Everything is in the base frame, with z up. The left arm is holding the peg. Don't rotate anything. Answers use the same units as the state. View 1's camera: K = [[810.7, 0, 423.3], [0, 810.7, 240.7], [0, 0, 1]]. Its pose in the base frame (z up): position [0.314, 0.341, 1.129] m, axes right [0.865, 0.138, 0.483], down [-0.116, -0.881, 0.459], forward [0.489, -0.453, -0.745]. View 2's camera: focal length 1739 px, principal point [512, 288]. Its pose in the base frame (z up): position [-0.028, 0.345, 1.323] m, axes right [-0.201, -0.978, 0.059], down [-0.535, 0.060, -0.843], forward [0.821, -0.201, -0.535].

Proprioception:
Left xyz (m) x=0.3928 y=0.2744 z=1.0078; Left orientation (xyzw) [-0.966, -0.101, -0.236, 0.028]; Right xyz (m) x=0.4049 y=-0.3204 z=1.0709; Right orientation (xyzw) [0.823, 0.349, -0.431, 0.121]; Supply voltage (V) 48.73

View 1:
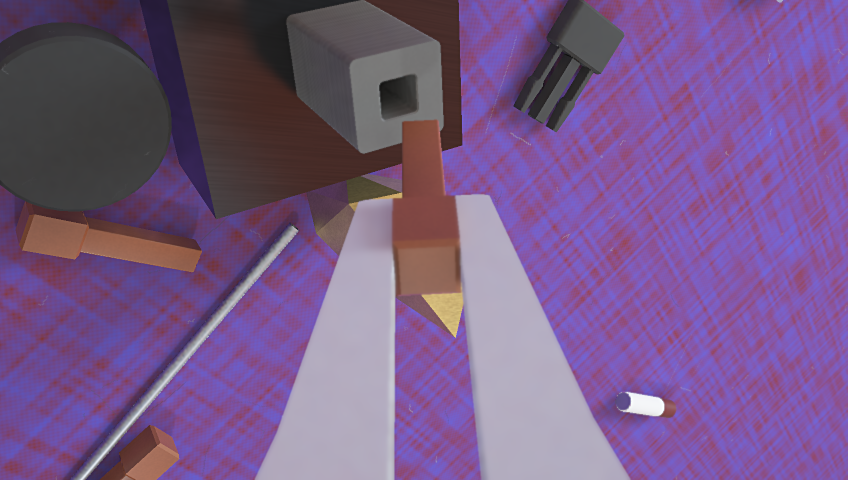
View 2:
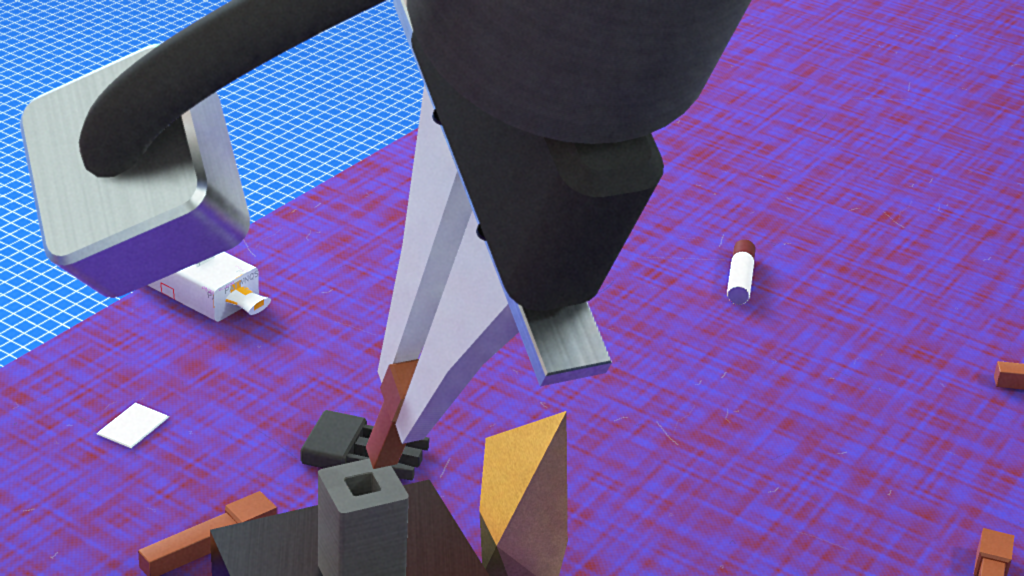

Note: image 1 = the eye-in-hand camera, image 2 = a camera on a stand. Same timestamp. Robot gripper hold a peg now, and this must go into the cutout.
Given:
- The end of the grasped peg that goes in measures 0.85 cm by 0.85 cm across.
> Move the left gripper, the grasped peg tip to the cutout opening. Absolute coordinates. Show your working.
Now at x=0.3928 y=0.2744 z=1.0078
Move by x=-0.0014 y=0.0060 z=-0.0099
x: 0.3928 - 0.0014 = 0.3914
y: 0.2744 + 0.0060 = 0.2804
z: 1.0078 - 0.0099 = 0.9979
Final answer: x=0.3914 y=0.2804 z=0.9979

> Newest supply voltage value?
48.73 V

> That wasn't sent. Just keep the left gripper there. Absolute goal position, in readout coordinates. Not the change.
x=0.3928 y=0.2744 z=1.0078
